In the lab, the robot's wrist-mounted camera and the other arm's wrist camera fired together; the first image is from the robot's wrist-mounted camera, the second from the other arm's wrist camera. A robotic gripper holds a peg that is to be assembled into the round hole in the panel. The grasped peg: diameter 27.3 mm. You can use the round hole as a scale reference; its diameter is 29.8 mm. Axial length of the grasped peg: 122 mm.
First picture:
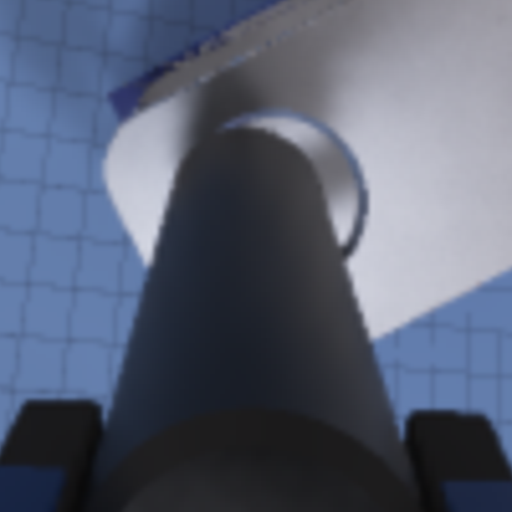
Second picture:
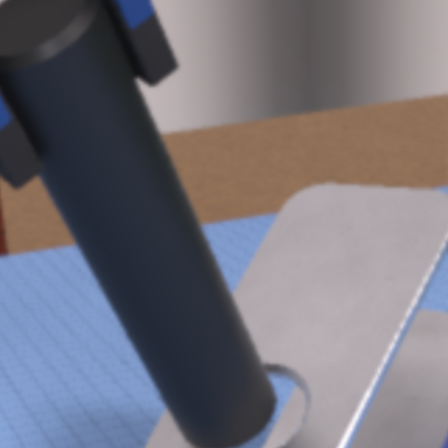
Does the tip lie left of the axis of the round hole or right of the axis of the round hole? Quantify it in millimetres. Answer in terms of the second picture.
Left, 5.4 mm
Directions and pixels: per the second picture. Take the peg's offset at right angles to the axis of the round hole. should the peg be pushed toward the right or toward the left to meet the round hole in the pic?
toward the right
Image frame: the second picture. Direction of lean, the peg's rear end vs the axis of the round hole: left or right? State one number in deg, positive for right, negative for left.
0.9
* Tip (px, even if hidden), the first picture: [246, 200]
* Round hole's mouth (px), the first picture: [275, 202]
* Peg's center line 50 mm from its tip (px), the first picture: [247, 289]
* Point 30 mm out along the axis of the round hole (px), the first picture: [278, 248]
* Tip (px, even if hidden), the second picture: [229, 415]
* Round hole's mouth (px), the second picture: [250, 411]
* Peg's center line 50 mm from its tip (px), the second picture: [162, 281]
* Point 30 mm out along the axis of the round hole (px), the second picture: [212, 336]
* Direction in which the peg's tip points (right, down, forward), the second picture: [0.35, 0.54, 0.76]
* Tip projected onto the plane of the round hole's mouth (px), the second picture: [233, 422]
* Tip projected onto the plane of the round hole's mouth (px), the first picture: [246, 197]
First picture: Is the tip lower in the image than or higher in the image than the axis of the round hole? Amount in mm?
Higher, 0.8 mm
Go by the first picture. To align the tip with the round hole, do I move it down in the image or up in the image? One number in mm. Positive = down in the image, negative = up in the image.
0.8
